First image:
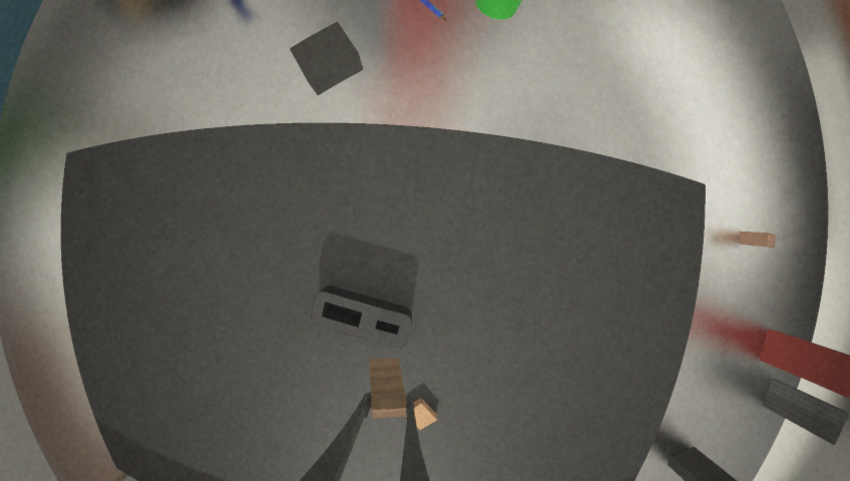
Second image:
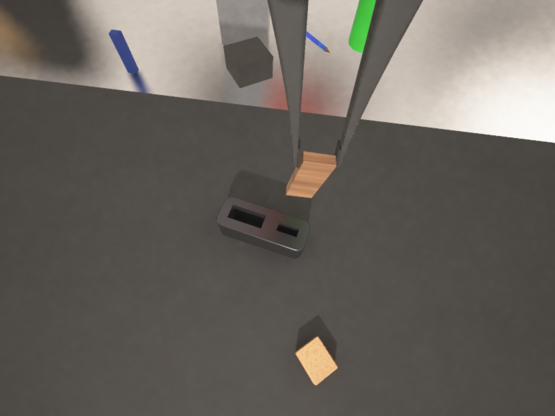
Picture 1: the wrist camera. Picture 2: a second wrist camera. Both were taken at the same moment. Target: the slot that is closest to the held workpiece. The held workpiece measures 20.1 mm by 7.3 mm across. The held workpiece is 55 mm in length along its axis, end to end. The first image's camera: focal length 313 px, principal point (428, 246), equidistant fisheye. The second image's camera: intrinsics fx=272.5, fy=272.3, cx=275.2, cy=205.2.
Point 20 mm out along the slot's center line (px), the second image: (289, 222)
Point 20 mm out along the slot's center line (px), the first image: (386, 334)

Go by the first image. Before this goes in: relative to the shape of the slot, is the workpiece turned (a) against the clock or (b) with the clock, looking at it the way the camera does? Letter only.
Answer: a
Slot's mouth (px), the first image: (387, 327)
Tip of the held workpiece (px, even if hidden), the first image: (384, 362)
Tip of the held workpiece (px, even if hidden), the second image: (298, 192)
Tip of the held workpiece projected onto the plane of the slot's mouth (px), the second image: (290, 229)
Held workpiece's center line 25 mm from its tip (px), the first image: (386, 382)
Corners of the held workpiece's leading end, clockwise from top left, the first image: (370, 359), (397, 357), (397, 365), (370, 366)

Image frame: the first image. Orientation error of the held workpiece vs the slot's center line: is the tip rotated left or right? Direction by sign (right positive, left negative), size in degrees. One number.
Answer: -8

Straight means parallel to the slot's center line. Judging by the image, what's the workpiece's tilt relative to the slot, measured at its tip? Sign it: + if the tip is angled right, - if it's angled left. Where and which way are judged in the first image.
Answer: -8°
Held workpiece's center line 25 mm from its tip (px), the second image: (307, 179)
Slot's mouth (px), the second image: (287, 229)

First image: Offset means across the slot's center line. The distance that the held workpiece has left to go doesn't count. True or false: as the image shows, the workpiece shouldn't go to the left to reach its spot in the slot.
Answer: False

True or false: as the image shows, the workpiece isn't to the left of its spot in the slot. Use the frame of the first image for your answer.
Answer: True

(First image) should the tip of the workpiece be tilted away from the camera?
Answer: yes

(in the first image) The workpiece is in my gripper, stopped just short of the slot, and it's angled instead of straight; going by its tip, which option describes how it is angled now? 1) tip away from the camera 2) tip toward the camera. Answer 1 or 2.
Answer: 2
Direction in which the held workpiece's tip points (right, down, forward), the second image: [-0.15, 0.32, 0.94]
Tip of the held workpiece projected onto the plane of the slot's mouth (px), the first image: (389, 327)
